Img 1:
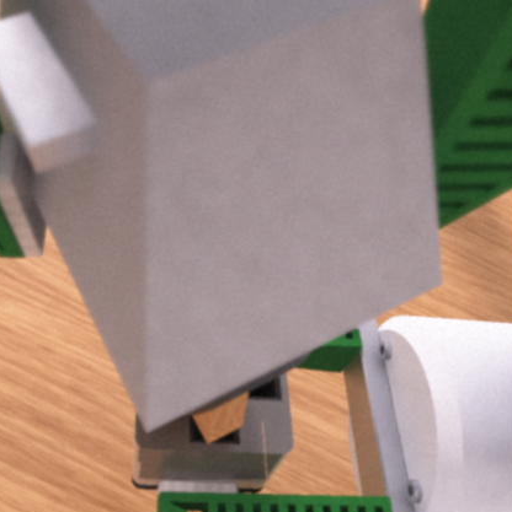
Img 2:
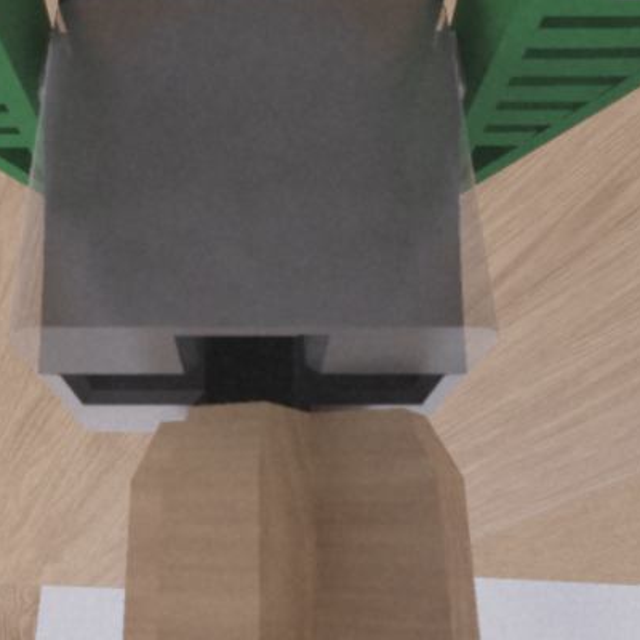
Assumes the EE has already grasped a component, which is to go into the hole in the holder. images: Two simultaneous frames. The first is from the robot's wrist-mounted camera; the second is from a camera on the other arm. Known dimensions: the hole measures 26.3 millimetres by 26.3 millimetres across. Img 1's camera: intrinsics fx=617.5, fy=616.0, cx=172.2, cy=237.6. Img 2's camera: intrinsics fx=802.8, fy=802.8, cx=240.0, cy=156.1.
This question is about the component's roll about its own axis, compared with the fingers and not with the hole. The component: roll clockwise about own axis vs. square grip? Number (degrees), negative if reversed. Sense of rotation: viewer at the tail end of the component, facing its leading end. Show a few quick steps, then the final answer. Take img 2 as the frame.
Across its leading end, its midline runs from (179, 425) to (415, 411)
Square in the fingers, that would run from (160, 418) to (418, 418)
So it's rolled about 27° anticlockwise
Answer: -27

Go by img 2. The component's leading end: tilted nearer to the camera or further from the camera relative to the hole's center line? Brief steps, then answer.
Leading end at (289, 418)
10 mm back along its center line: (292, 554)
If it were straight, that would be at (292, 554)
The difference has a component of 1.0 px further from the camera
At about 0.99 px/mm, that's 1.0 / 0.99 = 1.0 mm
Its tail end leans asin(1.0 / 10) = 6° that way, so its leading end points nearer to the camera
Answer: Nearer

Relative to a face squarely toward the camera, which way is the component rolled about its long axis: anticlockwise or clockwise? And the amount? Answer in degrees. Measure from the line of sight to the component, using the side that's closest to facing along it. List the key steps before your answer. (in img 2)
Across its leading end, its midline runs from (179, 425) to (415, 411)
Square to the camera, that would run from (161, 419) to (419, 418)
So it's rolled about 25° anticlockwise
Answer: Anticlockwise, 25 degrees

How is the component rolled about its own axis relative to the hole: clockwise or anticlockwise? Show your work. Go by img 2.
Across its leading end, its midline runs from (179, 425) to (415, 411)
Matched to the hole, that would run from (160, 418) to (418, 418)
So it's rolled about 27° anticlockwise
Answer: Anticlockwise

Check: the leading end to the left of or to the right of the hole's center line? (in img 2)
Right

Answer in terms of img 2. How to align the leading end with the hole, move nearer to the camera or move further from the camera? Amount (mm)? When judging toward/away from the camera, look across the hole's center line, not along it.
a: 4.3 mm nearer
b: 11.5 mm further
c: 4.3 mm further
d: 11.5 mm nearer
a
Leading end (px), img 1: (193, 386)
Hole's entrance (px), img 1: (213, 375)
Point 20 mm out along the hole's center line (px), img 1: (226, 331)
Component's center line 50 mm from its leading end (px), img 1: (191, 244)
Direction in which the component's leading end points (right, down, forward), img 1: [0.03, 0.59, 0.81]
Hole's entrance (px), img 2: (251, 390)
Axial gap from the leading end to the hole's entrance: 1.2 mm
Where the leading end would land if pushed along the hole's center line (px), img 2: (288, 403)
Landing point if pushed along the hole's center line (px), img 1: (192, 388)

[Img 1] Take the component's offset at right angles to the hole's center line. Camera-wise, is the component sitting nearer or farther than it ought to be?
nearer

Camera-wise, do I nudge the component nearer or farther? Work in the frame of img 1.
farther
